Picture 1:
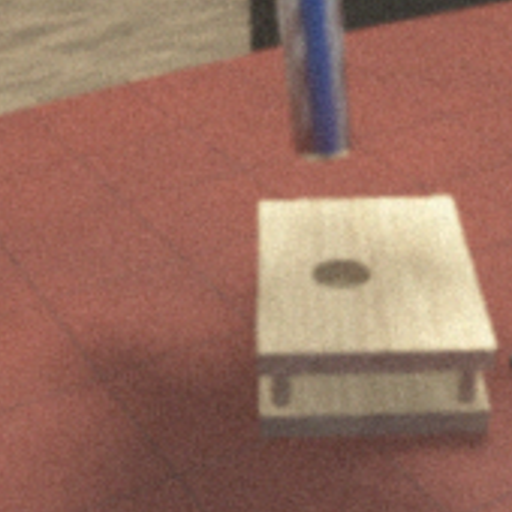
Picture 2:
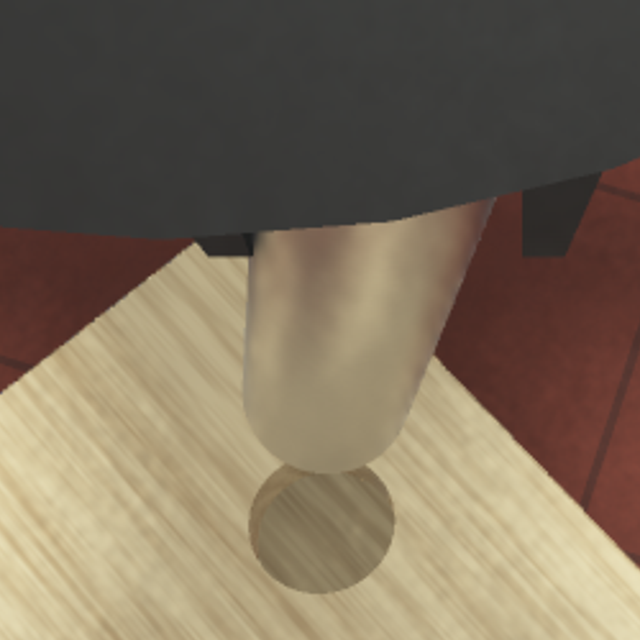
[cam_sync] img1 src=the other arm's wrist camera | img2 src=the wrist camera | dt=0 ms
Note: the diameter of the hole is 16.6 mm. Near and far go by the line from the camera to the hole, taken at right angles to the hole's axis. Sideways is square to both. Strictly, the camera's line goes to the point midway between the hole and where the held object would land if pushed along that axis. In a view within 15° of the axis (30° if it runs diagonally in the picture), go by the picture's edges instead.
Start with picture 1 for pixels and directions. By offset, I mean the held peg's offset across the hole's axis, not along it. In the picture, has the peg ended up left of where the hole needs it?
Yes

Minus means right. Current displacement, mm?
4.4 mm

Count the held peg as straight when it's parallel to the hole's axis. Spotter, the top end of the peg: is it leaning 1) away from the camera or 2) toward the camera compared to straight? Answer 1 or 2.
1

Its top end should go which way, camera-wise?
Toward the camera.

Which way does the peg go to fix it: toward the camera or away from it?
Toward the camera, 1.3 mm.

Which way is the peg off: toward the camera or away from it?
Away from the camera, 1.3 mm.

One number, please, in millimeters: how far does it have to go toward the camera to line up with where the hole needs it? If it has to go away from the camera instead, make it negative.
+1.3 mm

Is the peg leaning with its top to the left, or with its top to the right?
Top to the left

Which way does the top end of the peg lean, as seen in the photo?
Left
